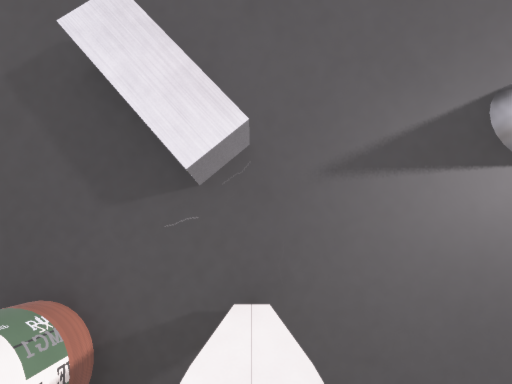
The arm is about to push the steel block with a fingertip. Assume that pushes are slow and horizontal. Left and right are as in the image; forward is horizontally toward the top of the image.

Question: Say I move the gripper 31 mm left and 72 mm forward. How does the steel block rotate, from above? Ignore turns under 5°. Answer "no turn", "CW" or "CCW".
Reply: no turn

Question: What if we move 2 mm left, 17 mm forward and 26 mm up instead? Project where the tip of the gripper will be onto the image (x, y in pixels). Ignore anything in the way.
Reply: (246, 278)

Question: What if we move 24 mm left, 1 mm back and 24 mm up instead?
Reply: (180, 332)
